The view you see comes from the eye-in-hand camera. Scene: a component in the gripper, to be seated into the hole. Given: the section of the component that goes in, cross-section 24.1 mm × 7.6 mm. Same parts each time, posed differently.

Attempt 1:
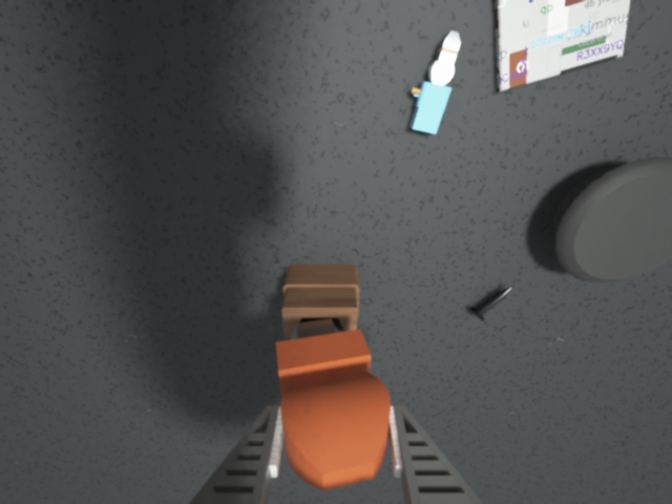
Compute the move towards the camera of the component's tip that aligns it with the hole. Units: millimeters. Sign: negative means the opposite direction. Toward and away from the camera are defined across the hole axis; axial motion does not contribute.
-1.8

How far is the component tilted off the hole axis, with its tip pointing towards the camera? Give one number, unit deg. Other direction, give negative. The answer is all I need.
-2

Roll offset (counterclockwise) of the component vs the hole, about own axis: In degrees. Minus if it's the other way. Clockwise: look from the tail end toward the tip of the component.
0

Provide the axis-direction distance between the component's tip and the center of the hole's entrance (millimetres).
4.0 mm

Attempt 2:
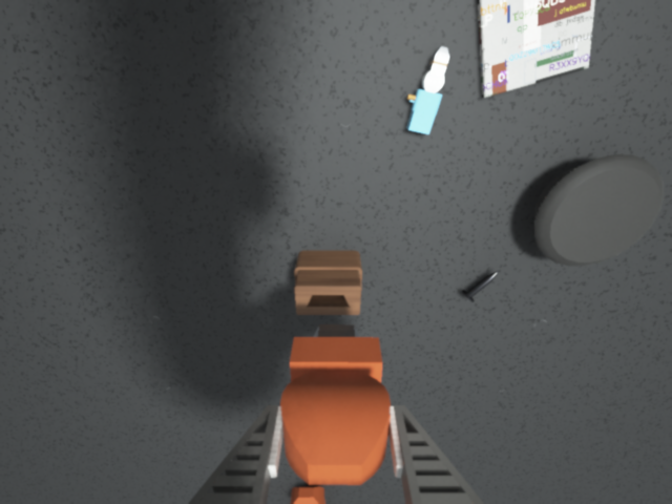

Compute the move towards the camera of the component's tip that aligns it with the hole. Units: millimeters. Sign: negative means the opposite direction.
-2.4

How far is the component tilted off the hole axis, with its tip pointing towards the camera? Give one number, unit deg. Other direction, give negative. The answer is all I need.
-5

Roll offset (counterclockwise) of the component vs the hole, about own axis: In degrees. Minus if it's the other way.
0

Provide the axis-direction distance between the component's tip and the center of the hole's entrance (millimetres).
27.0 mm

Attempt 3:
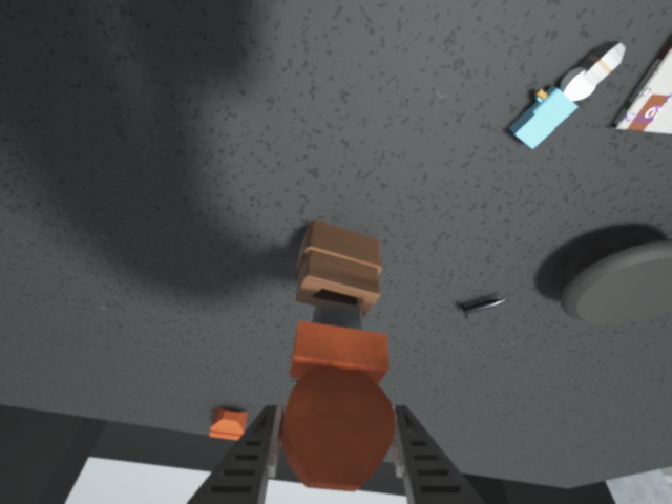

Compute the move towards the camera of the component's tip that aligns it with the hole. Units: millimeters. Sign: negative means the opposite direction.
-1.6

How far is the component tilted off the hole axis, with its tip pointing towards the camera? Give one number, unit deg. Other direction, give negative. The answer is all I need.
0

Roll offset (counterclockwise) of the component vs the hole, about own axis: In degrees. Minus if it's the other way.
8

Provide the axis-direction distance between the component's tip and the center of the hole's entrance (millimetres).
6.6 mm

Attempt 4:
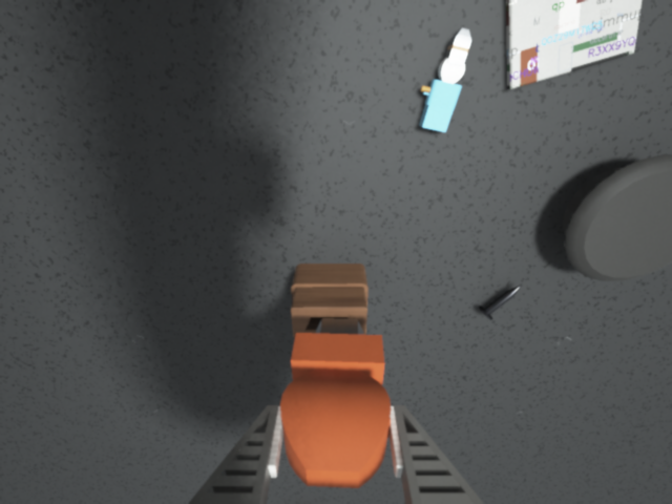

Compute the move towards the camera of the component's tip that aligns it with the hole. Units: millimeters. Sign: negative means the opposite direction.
-2.4

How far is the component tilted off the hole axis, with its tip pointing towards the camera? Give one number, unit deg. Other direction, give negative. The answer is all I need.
0

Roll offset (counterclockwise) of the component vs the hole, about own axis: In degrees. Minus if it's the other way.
0

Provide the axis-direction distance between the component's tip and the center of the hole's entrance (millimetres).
2.7 mm

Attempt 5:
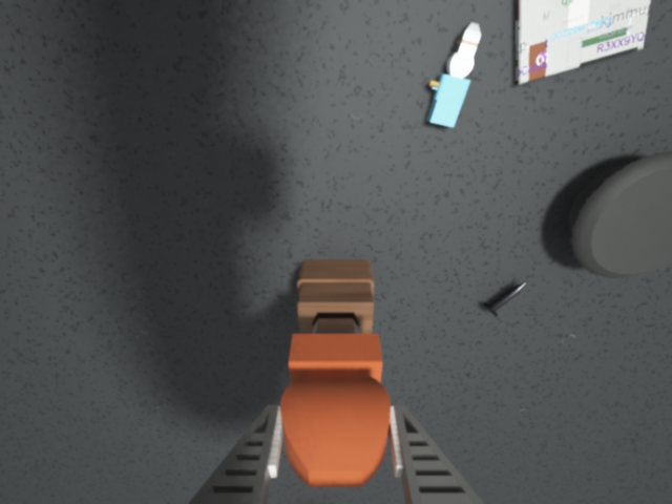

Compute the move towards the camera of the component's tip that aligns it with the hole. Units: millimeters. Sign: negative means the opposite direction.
0.0

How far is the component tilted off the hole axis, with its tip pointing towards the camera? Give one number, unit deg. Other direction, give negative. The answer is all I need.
0

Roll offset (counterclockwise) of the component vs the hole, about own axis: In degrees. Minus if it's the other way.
0

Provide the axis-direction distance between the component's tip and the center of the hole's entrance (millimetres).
3.7 mm

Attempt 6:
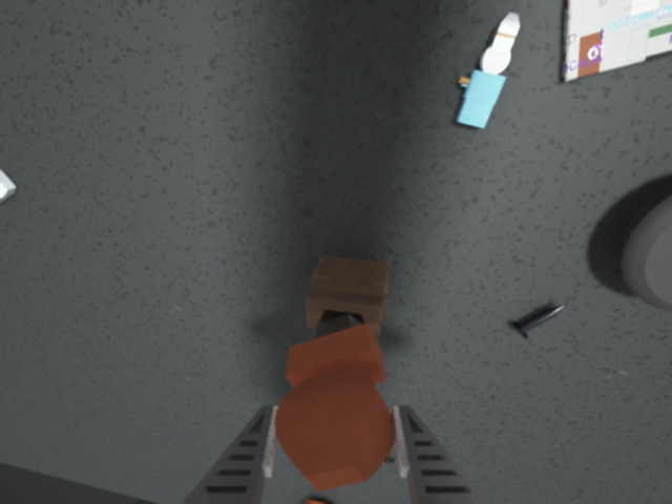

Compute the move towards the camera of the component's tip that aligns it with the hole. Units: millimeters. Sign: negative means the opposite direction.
1.6

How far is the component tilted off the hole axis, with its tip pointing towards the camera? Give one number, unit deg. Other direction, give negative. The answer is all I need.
-3

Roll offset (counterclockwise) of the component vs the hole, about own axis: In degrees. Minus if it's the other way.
22

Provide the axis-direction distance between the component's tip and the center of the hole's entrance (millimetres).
3.4 mm

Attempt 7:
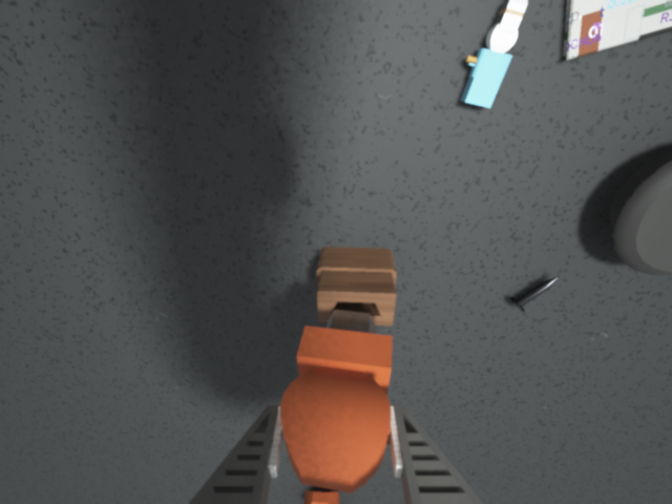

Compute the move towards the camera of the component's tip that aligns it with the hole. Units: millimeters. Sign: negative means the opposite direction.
1.7

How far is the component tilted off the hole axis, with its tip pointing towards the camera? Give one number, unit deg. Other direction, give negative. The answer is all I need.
5

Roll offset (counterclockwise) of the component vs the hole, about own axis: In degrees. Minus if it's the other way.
0

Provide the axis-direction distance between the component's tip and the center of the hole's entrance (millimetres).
3.3 mm

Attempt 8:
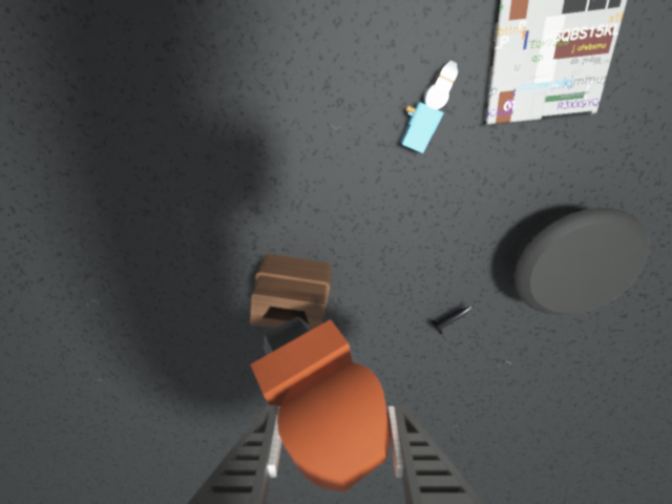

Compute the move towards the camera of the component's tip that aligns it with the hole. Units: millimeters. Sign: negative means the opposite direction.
-3.9

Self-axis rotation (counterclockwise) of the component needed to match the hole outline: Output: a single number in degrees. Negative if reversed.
-21

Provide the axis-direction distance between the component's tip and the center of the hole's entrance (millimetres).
15.2 mm
